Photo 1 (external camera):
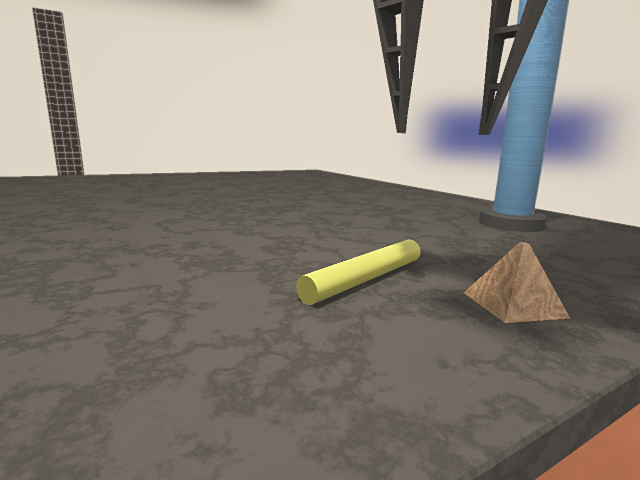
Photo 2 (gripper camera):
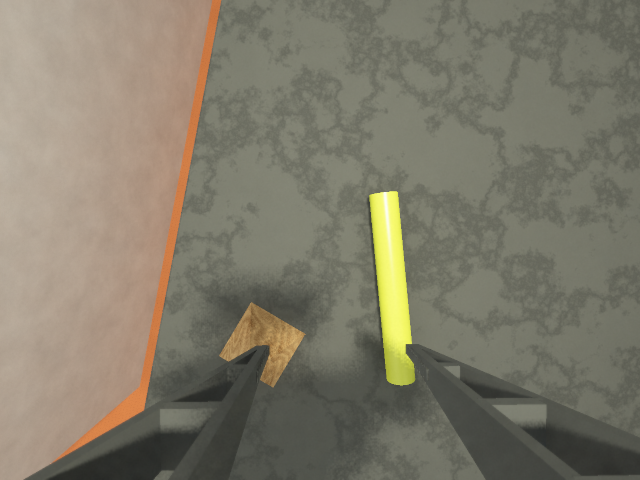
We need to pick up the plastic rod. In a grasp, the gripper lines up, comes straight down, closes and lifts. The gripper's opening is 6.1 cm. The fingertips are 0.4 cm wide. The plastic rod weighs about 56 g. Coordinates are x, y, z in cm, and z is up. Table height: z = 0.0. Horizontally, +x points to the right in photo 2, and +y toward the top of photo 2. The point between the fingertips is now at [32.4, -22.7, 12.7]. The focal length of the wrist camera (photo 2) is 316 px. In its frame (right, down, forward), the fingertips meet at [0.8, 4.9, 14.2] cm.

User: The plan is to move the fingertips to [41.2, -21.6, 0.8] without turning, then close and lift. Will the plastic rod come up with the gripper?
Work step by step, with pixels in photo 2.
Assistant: Open fingertips: [395, 283] and [469, 282]
Their height above the table: 0.8 cm
Way in: a finger hits the plastic rod at [395, 288].
Answer: No
